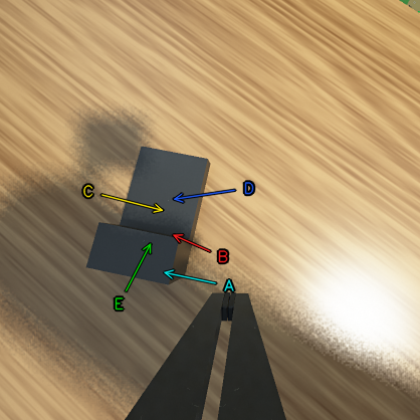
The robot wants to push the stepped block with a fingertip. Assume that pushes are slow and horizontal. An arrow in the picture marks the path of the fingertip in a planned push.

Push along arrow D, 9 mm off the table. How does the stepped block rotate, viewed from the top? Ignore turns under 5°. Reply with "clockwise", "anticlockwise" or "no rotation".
anticlockwise
